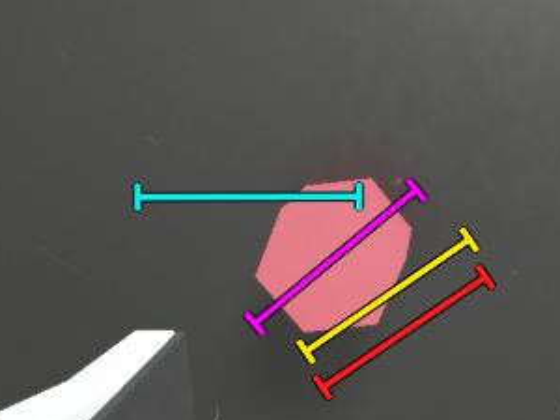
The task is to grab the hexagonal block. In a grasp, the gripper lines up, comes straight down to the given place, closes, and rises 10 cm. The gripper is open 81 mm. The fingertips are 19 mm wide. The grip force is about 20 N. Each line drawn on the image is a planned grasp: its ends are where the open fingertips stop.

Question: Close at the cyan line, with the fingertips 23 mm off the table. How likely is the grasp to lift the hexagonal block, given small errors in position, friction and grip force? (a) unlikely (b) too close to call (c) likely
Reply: a
